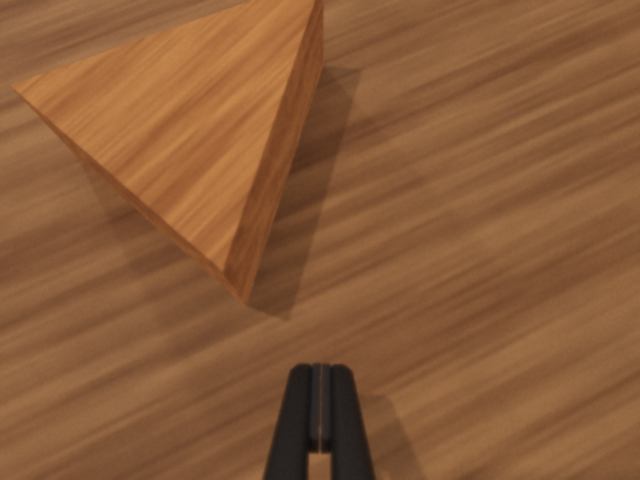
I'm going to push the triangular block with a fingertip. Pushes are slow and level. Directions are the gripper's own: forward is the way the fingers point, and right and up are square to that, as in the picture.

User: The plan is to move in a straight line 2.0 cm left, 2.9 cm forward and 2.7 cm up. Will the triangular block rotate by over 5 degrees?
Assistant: Yes

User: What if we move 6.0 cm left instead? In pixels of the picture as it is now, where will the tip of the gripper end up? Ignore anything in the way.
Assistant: (12, 363)

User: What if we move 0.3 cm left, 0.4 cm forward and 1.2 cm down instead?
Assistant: (306, 400)
